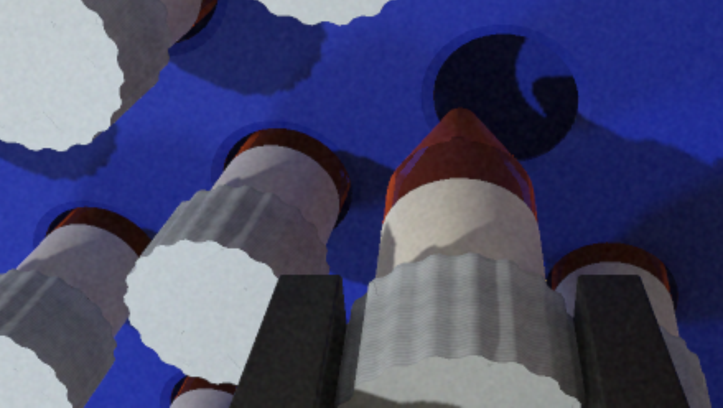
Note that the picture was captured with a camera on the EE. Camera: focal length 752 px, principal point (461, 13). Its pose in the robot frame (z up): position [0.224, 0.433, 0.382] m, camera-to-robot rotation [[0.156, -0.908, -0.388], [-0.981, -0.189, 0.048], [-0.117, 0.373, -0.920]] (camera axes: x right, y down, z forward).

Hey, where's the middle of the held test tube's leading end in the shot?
(460, 121)

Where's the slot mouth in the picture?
(504, 102)

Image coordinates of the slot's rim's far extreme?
(492, 163)

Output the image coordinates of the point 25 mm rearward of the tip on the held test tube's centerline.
(460, 224)

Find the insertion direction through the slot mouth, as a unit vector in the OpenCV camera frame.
[0.12, -0.37, 0.92]

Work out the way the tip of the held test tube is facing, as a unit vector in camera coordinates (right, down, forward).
[0.00, -0.47, 0.89]

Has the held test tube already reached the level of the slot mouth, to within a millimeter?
yes

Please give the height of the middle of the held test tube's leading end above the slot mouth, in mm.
1

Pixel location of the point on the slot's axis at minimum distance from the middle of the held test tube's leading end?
(504, 104)

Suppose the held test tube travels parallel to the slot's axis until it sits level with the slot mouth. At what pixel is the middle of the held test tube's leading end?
(460, 119)

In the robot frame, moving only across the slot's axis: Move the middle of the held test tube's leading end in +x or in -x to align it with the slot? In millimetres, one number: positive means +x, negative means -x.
5

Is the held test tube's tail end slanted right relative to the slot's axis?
yes

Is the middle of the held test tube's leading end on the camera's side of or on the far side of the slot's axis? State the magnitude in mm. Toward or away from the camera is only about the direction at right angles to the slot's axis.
5 mm to the far side

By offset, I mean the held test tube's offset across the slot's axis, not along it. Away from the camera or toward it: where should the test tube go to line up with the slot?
Toward it

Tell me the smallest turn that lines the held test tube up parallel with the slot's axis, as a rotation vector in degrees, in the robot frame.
[-8, 5, 0]

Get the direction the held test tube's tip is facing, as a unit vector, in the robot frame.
[0.08, 0.13, -0.99]

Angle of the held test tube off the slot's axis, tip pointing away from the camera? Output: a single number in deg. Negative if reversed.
-5

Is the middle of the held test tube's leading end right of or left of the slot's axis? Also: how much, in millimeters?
7 mm left

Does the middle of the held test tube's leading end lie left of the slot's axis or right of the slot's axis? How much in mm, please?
7 mm left

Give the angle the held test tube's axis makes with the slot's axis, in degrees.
9
